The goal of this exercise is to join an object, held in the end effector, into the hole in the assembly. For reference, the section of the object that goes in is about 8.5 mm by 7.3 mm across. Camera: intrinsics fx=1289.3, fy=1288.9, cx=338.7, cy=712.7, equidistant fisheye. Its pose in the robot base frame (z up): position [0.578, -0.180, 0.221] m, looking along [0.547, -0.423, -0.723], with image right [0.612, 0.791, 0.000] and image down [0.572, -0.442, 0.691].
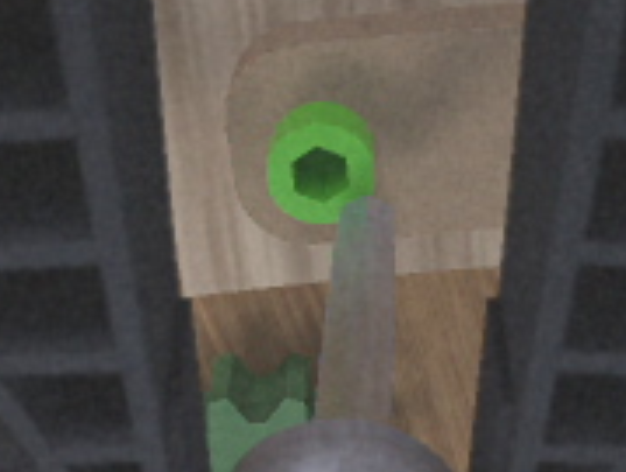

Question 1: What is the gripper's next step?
Swing the object's back end 3 degrees right and 8 degrees towards the camera, pivoting on its tip. Turn it 6 degrees counterclockwise, as seen from its back end. Shift the object 7 mm left and 6 mm towards the camera. Then push it straight in.

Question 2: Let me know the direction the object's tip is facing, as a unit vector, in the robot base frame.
[-0.07, 0.13, -0.99]

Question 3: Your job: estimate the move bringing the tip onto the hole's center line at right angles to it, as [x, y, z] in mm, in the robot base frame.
[-8.4, -1.8, 0.0]

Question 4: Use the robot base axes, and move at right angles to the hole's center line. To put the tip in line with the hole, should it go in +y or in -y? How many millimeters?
2 mm -y
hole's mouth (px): (320, 174)
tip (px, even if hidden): (367, 217)
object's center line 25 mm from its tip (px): (359, 314)
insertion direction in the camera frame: [0.00, -0.69, 0.72]
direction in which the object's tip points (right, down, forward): [0.06, -0.78, 0.62]
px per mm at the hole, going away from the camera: 6.5
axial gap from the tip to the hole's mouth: 3 mm
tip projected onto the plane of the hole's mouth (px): (366, 210)
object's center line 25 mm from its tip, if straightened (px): (371, 291)
